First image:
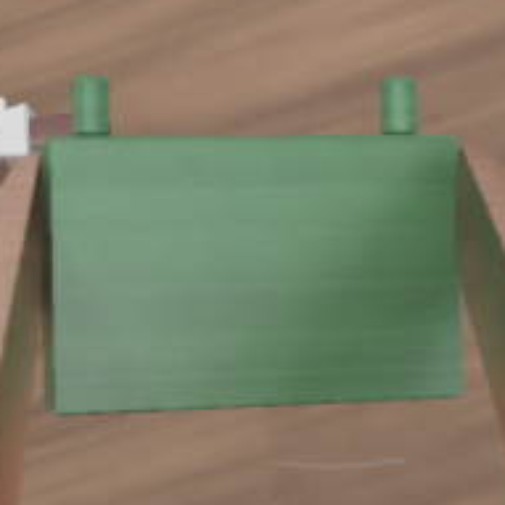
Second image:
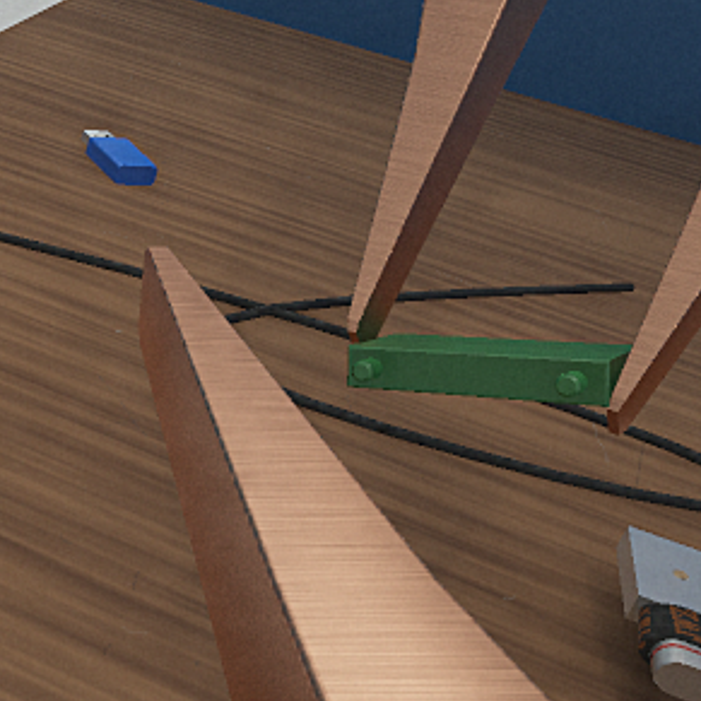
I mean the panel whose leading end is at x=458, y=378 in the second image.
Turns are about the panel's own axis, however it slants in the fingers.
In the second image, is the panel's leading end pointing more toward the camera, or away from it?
toward

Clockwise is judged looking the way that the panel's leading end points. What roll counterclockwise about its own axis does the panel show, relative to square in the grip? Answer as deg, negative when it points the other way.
-14

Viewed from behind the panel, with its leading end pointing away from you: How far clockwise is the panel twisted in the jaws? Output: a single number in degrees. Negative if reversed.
+14

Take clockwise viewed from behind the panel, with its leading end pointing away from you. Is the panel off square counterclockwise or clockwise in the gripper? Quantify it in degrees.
14 degrees clockwise

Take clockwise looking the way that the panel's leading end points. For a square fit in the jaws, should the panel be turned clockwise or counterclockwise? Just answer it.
counterclockwise
